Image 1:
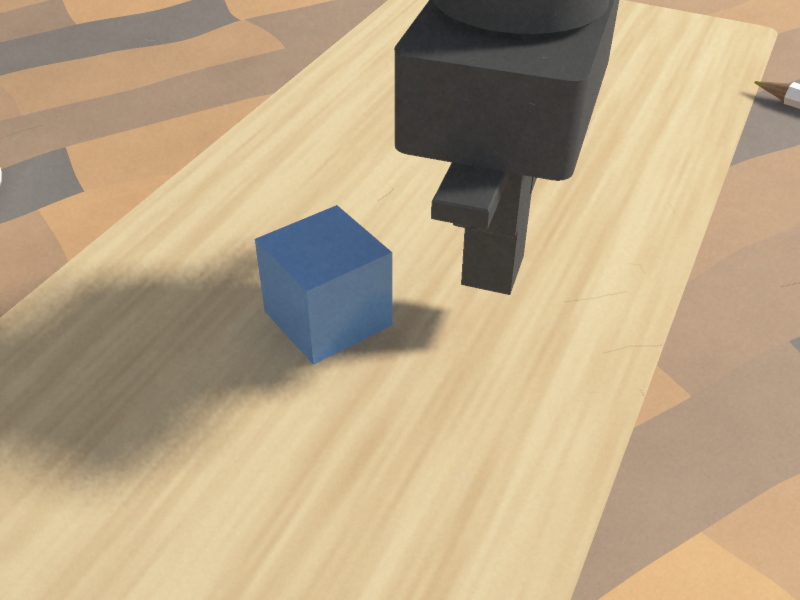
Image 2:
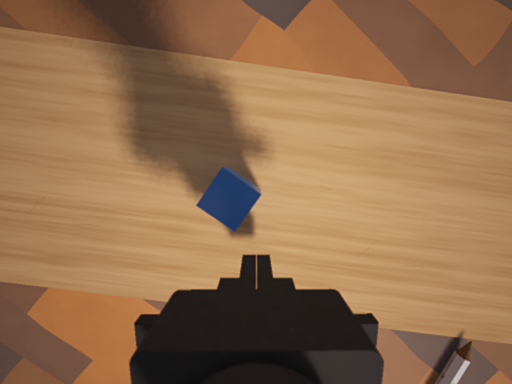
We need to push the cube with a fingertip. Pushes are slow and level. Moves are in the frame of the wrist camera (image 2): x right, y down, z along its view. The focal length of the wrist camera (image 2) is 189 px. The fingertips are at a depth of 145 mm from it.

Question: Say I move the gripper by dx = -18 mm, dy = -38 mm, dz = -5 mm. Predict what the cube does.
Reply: It slides, and turns clockwise by about 15° (seen from above).

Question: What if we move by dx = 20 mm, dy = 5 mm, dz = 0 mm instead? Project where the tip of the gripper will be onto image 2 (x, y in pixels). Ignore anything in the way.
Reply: [281, 271]

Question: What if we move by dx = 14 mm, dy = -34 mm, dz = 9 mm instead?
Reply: [273, 218]
